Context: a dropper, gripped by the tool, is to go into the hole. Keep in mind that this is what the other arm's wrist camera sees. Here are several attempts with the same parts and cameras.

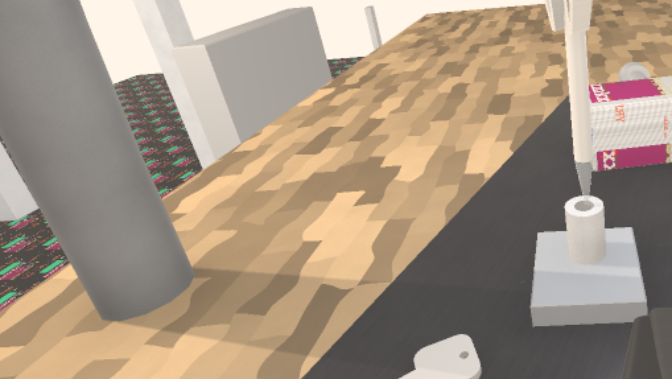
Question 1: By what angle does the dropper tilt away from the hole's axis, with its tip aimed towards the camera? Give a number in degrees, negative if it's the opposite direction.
-0.1
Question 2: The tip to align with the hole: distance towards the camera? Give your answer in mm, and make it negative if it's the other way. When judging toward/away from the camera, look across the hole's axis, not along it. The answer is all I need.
0.7
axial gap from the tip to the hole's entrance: 0.2 mm

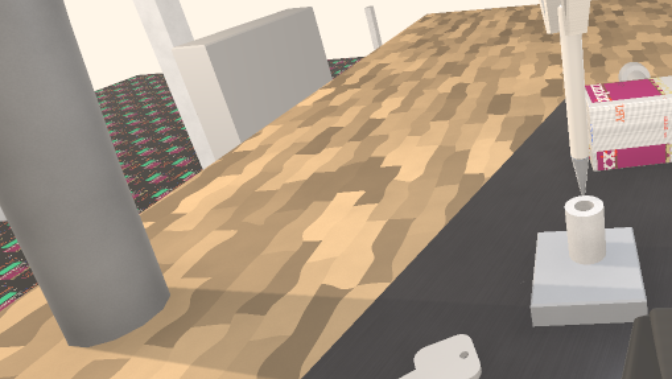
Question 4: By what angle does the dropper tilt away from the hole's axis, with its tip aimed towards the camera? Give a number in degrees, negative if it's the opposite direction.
-9.1
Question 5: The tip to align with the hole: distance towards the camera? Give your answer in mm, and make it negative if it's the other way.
6.7
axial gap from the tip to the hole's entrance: 2.3 mm

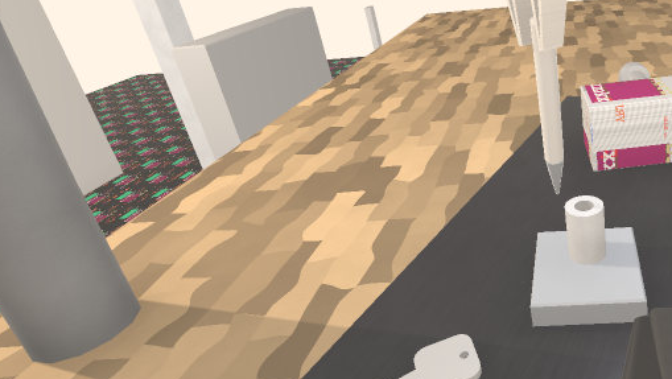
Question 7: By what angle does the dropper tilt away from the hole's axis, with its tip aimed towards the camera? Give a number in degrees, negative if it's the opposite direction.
-19.1
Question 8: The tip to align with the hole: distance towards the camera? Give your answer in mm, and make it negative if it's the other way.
3.8
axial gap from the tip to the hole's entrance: 6.5 mm

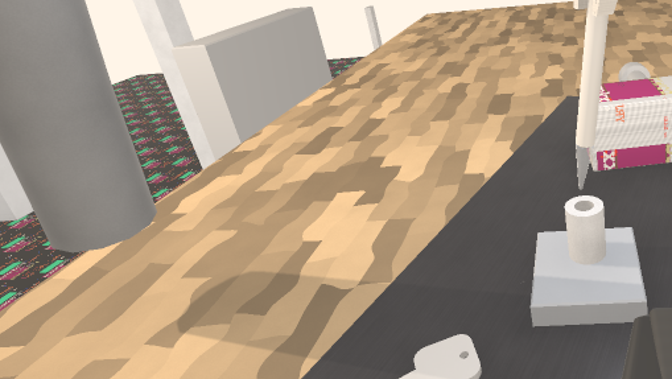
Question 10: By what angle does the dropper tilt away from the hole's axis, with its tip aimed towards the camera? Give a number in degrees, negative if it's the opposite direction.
-3.9
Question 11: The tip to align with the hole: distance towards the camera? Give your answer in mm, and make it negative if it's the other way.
1.1
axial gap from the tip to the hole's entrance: 9.5 mm

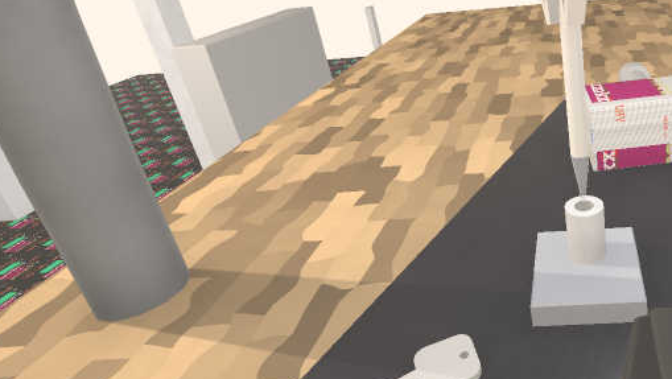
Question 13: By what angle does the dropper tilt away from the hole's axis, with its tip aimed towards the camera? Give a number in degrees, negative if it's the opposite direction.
0.0
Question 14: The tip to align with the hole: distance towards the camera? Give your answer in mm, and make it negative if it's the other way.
0.0
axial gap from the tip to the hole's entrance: 3.2 mm

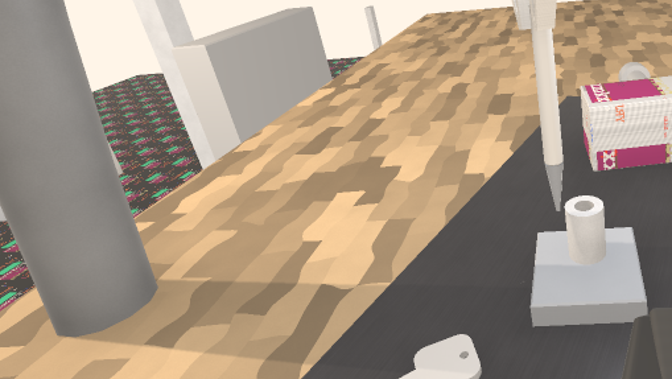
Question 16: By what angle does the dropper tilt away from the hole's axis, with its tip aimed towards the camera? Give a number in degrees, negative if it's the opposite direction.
6.1
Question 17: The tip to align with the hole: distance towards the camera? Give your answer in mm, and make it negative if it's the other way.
-5.2
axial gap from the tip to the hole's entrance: 1.6 mm

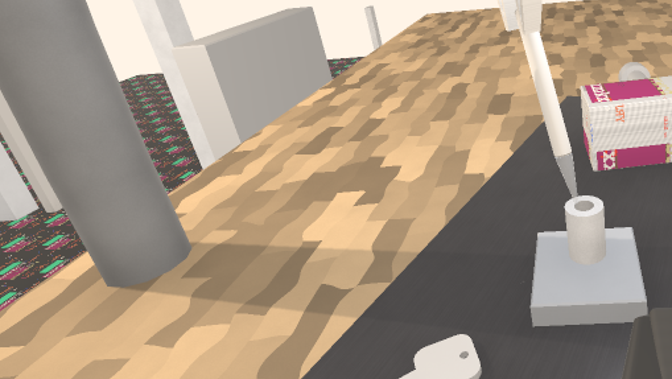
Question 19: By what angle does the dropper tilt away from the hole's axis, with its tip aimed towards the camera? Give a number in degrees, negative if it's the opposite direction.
17.5
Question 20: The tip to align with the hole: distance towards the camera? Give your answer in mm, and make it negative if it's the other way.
0.3
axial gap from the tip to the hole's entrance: 1.6 mm

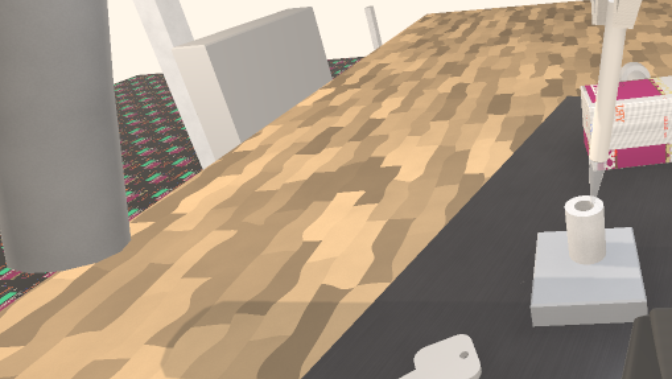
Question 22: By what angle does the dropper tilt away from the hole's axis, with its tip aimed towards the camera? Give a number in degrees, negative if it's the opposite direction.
-0.9
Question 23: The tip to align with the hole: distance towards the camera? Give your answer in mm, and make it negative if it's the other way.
-2.4
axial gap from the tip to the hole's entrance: 2.2 mm
